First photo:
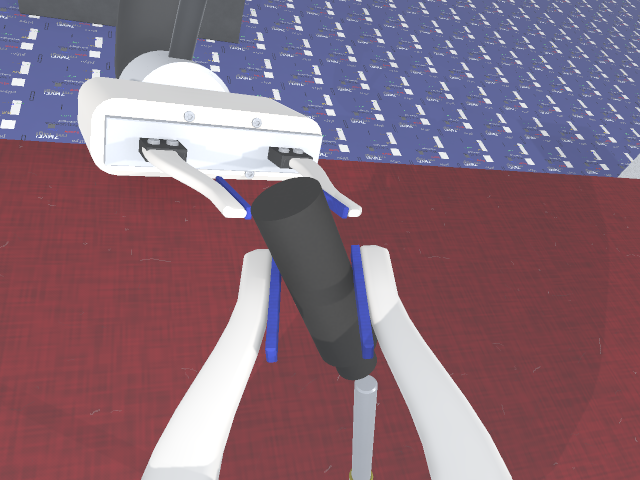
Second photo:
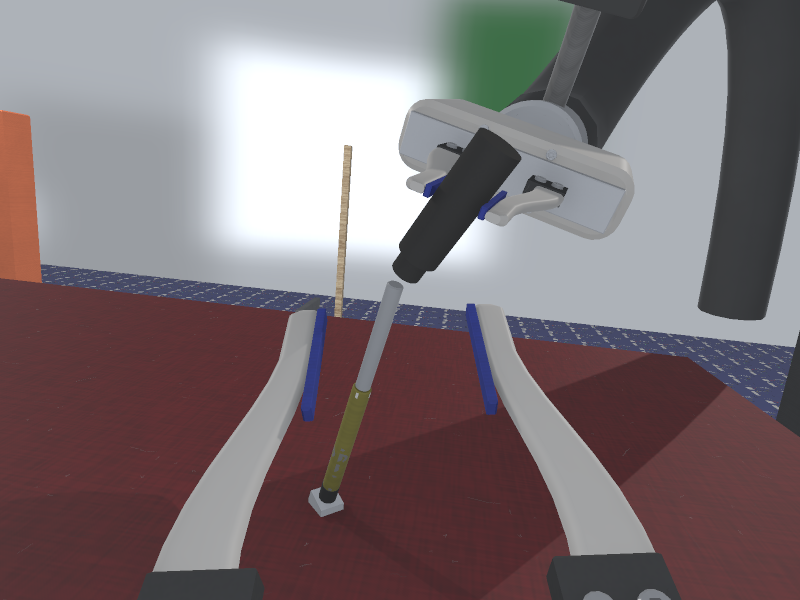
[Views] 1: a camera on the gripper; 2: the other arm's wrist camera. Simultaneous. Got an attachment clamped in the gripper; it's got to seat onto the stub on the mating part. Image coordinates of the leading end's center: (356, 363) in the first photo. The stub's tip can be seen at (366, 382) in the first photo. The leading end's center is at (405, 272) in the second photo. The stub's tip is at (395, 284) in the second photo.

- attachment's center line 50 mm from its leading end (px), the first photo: (298, 227)
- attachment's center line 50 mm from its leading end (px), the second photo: (484, 165)
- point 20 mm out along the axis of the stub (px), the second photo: (410, 238)
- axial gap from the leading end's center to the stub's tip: 7 mm
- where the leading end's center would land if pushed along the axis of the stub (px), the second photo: (400, 288)
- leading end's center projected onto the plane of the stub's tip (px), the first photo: (356, 378)
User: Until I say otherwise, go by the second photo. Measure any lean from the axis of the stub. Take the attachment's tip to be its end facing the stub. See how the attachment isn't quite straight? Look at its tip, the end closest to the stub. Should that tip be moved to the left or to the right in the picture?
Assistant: Right
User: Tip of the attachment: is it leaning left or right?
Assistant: Left.
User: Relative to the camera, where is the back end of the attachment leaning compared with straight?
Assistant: Toward the camera
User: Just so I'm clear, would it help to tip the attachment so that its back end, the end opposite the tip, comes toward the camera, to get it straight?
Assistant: No
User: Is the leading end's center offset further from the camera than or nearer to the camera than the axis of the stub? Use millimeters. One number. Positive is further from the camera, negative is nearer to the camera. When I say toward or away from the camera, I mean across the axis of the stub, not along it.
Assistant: -2
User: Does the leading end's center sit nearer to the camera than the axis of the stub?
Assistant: yes
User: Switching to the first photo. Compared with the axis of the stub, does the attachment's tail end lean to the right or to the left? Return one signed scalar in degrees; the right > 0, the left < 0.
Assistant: -17
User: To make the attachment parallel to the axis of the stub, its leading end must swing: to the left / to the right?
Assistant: left
